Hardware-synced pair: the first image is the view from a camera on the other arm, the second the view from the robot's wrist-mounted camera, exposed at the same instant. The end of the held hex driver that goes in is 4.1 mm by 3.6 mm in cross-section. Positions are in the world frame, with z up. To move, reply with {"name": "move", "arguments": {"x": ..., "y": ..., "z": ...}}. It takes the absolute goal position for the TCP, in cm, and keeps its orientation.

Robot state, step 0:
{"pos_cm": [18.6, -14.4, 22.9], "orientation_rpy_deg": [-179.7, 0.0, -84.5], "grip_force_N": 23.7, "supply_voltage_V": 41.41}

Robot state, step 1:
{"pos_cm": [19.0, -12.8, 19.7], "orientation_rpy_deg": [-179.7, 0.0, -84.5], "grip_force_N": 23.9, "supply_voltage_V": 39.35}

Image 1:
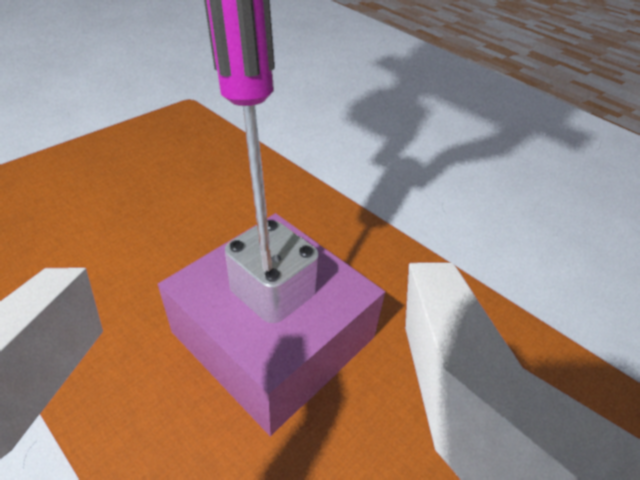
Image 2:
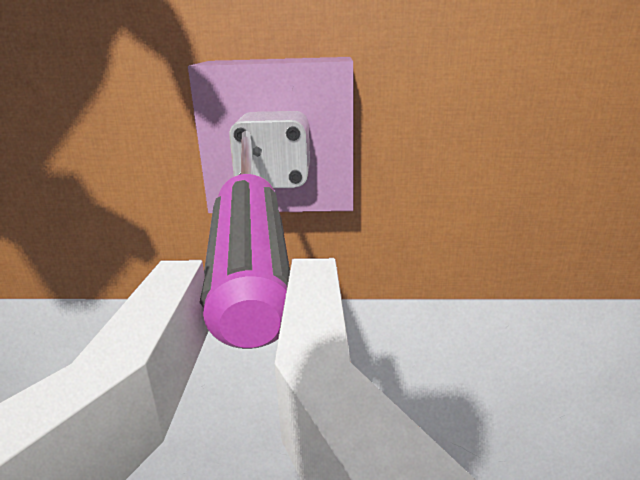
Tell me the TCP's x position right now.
19.0 cm
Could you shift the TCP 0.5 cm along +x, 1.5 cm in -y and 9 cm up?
{"name": "move", "arguments": {"x": 19.5, "y": -14.3, "z": 28.7}}
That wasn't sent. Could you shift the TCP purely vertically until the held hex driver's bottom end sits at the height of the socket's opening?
{"name": "move", "arguments": {"x": 19.0, "y": -12.8, "z": 19.4}}
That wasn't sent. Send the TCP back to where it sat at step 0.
{"name": "move", "arguments": {"x": 18.6, "y": -14.4, "z": 22.9}}
